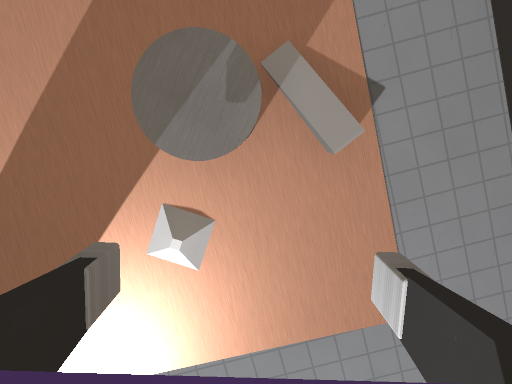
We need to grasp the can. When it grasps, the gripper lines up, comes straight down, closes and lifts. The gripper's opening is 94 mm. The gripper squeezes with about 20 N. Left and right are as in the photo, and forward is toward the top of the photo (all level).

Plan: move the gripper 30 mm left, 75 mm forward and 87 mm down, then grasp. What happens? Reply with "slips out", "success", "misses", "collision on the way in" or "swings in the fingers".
success

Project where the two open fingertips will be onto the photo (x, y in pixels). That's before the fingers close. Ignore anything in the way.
(112, 87) and (278, 93)

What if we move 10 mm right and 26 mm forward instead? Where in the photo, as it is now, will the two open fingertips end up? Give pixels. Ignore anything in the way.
(143, 197) and (402, 207)

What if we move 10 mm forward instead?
(118, 241) and (373, 249)

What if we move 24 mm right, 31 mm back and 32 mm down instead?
(198, 308) and (398, 314)

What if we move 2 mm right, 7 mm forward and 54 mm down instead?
(159, 217) and (343, 223)

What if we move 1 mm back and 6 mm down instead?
(125, 265) and (367, 273)

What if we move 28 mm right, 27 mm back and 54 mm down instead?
(212, 281) and (391, 287)
